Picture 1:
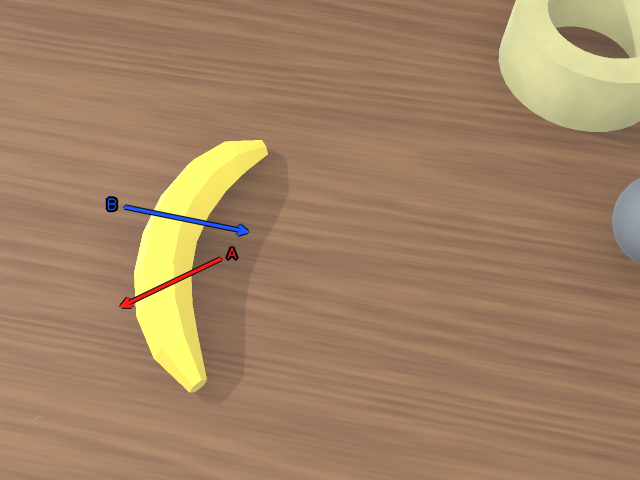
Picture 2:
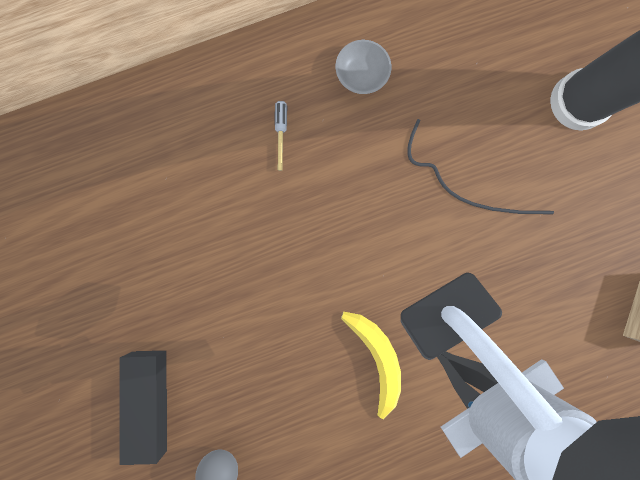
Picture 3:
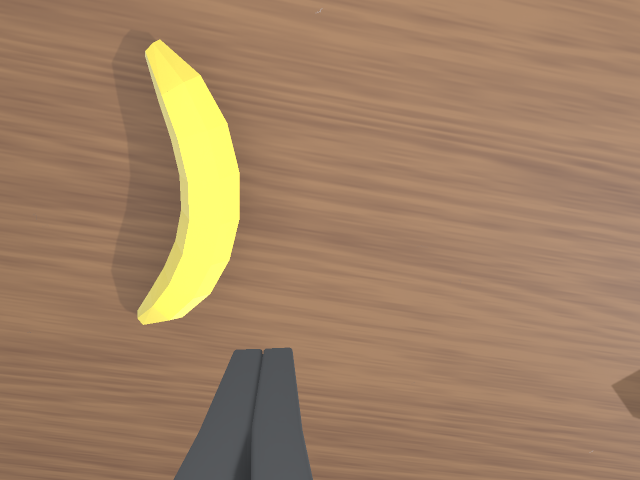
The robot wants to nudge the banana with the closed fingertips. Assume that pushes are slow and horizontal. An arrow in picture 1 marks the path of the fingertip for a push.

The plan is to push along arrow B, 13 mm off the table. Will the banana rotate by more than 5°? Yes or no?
Yes

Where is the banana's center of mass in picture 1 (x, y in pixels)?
[184, 240]
